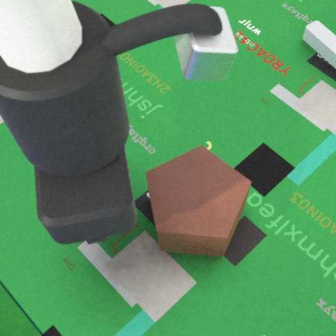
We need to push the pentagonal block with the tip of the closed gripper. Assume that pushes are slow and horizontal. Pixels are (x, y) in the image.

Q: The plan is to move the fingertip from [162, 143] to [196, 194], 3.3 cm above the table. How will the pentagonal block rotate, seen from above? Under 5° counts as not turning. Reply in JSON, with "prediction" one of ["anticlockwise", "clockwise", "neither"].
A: {"prediction": "neither"}
